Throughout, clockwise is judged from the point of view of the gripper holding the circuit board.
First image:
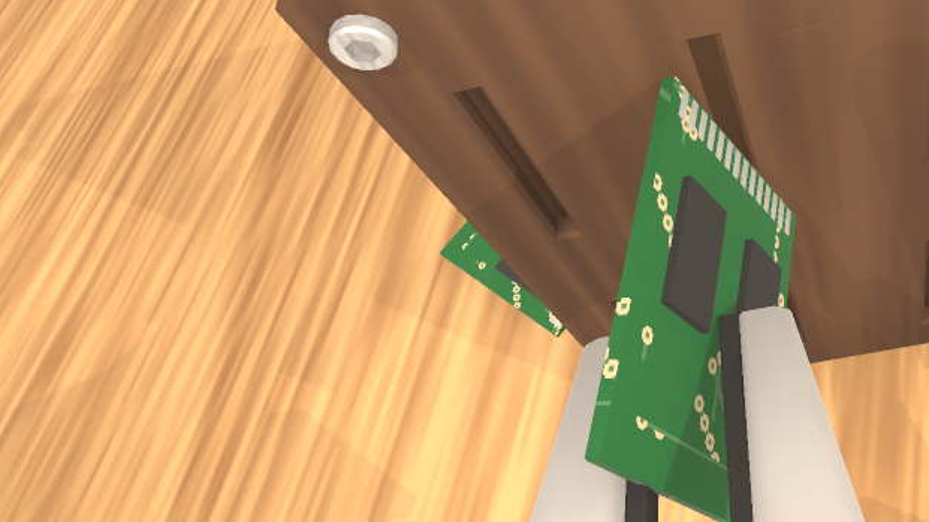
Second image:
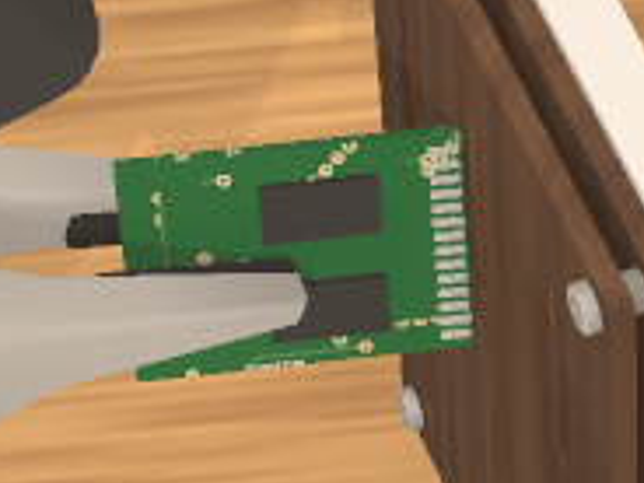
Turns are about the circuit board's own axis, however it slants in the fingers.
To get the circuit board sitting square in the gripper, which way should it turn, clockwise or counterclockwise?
clockwise

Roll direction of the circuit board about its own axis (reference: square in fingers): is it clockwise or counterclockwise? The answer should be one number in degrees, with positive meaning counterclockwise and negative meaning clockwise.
+18
